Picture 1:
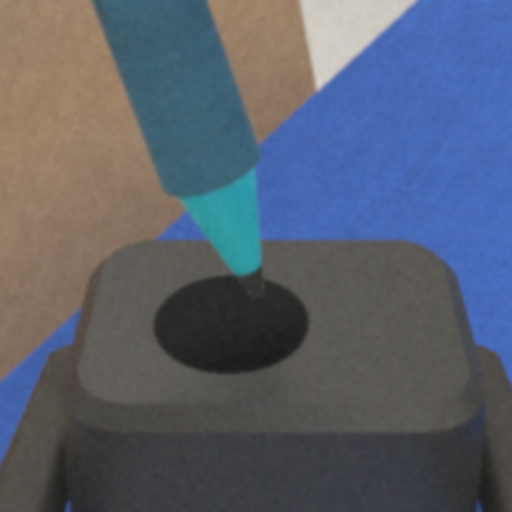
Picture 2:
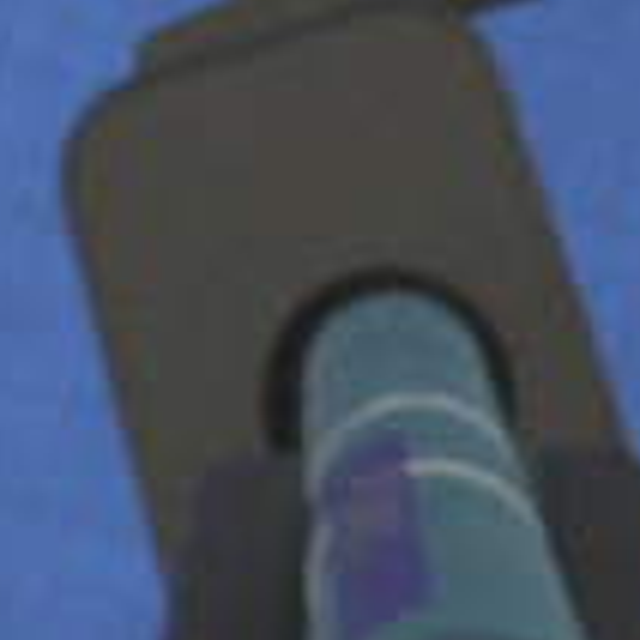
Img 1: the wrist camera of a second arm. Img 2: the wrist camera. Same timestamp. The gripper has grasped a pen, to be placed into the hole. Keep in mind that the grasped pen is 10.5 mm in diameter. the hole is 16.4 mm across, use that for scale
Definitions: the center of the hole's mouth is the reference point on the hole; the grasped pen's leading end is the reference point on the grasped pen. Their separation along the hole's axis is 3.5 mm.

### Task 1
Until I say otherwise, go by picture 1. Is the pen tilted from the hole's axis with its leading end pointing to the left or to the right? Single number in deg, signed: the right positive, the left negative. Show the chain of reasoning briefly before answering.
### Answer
Leading end at x=258, y=297
30 mm back along its center line: x=163, y=36
If it were straight, that would be at x=257, y=28
The difference has a component of 94.7 px to the left
At about 10.38 px/mm, that's 94.7 / 10.38 = 9.1 mm
Its tail end leans asin(9.1 / 30) = 18° that way, so its leading end points to the right
Answer: 18
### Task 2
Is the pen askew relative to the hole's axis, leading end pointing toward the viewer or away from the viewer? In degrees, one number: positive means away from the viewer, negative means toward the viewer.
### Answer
-4
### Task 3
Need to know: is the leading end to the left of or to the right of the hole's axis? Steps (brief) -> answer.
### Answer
Leading end at x=258, y=297, hole at x=231, y=321
Gap along the axis ≈ 3.5 mm
Pushed straight in, it lands at x=258, y=325
Its miss has a component of 26.9 px to the right
Scale that way ≈ 9.53 px/mm
Offset = 26.9 / 9.53 = 2.8 mm
Answer: right
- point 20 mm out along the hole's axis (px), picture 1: x=229, y=151
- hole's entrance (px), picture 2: x=388, y=398
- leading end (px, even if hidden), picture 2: x=385, y=341
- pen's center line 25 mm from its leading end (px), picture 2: x=400, y=421
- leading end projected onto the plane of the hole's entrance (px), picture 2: x=385, y=350
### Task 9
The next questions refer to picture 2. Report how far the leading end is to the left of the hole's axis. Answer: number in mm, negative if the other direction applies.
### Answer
0.1
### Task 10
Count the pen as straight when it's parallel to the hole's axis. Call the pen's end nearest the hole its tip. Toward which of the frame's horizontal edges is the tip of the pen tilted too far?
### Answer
Toward the top edge
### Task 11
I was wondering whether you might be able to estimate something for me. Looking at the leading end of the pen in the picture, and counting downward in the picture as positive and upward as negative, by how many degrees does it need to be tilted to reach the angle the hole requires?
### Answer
+18°
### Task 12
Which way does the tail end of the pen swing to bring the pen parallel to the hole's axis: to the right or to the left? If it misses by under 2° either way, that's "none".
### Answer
left
